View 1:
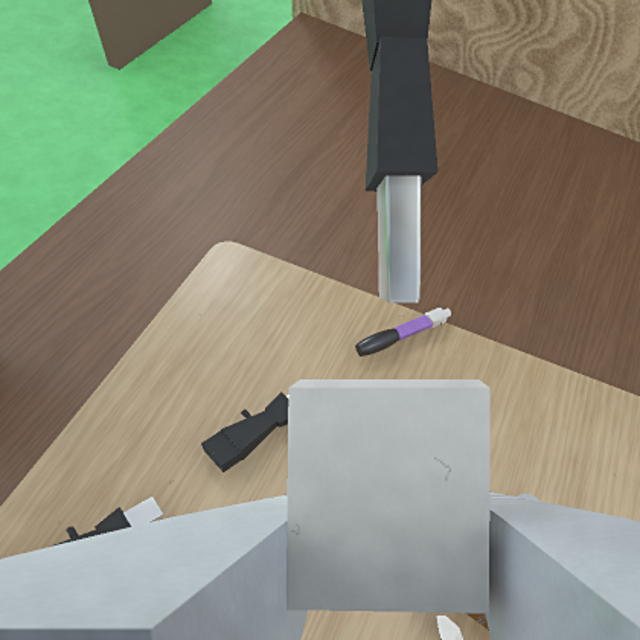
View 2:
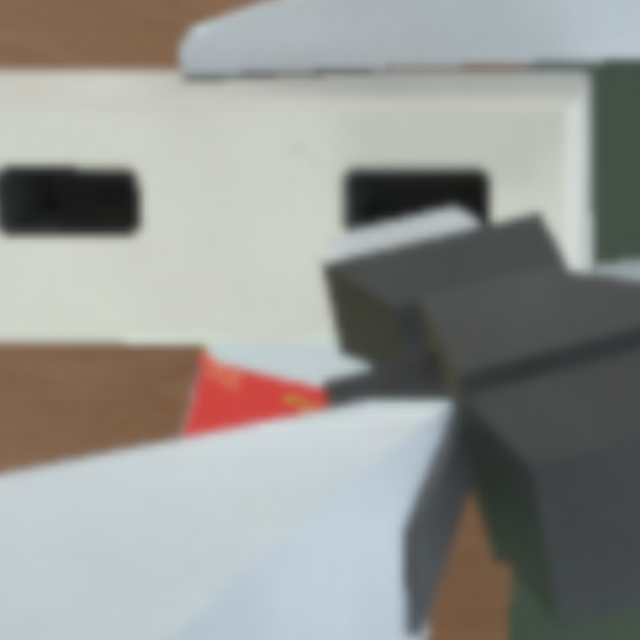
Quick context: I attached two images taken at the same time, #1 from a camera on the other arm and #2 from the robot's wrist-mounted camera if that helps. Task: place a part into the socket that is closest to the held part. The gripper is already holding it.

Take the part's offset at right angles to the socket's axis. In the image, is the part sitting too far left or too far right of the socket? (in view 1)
Left
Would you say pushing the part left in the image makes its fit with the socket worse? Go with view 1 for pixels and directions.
Yes
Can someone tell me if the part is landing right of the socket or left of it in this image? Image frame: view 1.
It's landing left of it.
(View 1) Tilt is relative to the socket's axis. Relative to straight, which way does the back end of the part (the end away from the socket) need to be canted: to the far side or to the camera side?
Far side
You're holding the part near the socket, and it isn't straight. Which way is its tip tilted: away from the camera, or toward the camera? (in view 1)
away
